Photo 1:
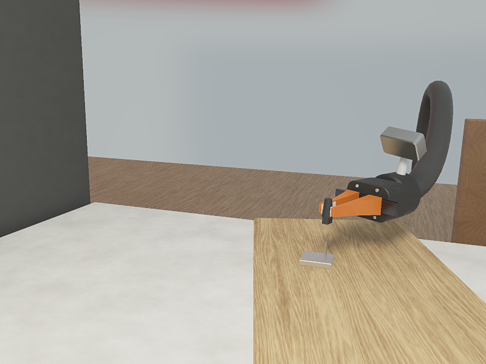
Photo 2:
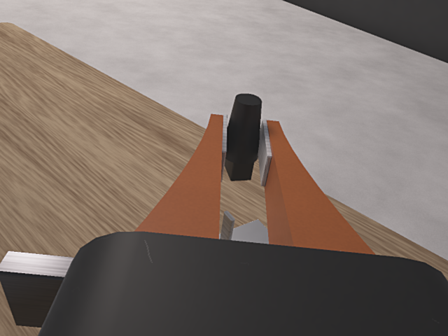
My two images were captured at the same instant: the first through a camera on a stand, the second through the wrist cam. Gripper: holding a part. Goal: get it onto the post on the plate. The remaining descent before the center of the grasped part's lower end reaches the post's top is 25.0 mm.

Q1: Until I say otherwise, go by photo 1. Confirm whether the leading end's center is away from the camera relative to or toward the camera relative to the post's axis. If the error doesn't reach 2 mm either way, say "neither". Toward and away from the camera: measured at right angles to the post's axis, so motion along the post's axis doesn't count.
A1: neither

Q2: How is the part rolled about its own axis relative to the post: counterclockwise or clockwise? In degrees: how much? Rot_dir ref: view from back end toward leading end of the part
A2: clockwise, 19°

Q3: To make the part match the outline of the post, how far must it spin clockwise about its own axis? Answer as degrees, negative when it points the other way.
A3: -19

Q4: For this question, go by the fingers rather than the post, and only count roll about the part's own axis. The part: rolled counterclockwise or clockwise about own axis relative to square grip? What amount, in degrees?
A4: counterclockwise, 15°
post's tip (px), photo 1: (326, 241)
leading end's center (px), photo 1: (327, 223)
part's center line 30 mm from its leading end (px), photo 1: (328, 201)
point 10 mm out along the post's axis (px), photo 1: (326, 233)
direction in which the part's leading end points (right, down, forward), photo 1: [-0.01, 0.98, 0.21]
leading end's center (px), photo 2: (236, 171)
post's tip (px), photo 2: (229, 215)
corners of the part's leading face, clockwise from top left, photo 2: (222, 162), (242, 162), (251, 180), (230, 181)
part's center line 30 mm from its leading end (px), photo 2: (247, 106)
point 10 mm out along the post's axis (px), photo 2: (232, 199)
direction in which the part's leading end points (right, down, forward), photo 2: [-0.10, 0.81, 0.57]
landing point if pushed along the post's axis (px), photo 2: (229, 215)
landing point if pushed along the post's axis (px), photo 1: (326, 241)
